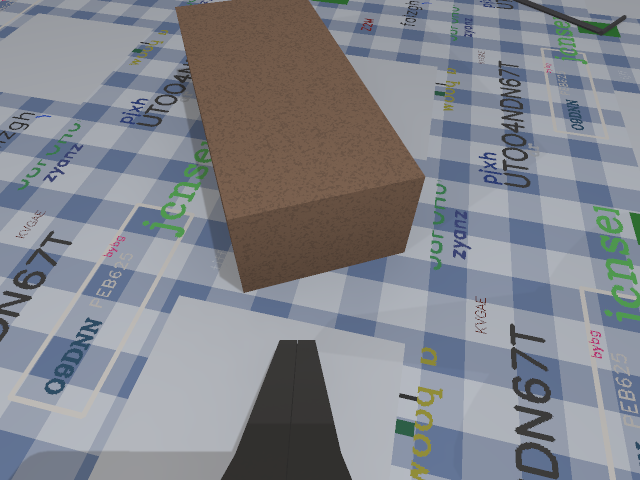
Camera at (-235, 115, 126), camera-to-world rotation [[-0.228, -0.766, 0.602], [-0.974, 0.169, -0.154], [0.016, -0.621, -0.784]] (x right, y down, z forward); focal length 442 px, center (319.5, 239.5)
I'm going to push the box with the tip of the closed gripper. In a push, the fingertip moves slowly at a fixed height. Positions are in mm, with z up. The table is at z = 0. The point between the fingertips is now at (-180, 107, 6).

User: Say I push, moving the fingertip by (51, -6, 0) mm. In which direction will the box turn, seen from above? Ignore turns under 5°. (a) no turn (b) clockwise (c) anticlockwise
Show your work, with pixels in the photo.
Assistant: The push goes from (297, 348) to (285, 216).
In the photo, it goes mostly up.
The center of mass is at (278, 117). Projected to the push's height, it's at (279, 141).
The push's line passes through the center of mass.
Pushing up, through the center of mass, slides it with almost no turn.
Answer: a

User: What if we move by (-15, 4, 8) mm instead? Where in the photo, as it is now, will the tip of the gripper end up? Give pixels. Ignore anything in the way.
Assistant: (294, 394)

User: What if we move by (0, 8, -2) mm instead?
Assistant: (270, 357)
